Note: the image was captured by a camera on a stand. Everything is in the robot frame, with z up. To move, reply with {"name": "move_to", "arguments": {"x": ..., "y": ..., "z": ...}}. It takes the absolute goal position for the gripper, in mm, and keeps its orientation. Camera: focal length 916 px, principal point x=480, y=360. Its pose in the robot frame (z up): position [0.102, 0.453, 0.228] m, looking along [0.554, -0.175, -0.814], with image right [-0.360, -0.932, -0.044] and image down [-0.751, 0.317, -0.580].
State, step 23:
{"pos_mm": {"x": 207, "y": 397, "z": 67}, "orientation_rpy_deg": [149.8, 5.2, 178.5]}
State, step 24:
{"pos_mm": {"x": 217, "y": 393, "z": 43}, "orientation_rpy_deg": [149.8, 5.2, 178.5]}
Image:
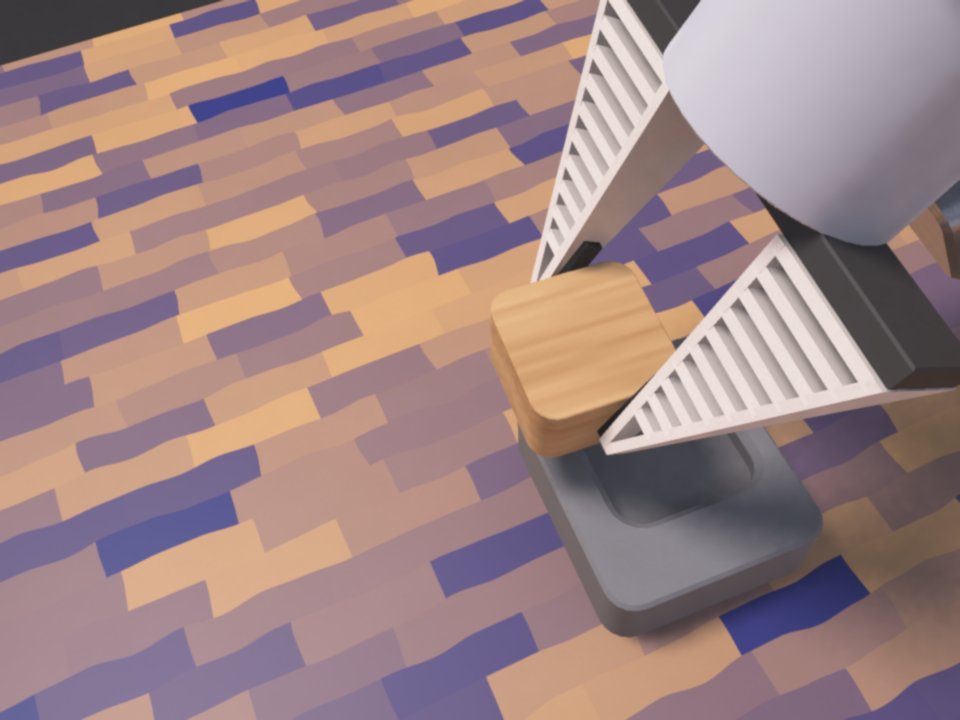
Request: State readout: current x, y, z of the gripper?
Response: {"x": 217, "y": 393, "z": 43}
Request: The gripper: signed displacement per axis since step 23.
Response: {"x": 10, "y": -4, "z": -24}
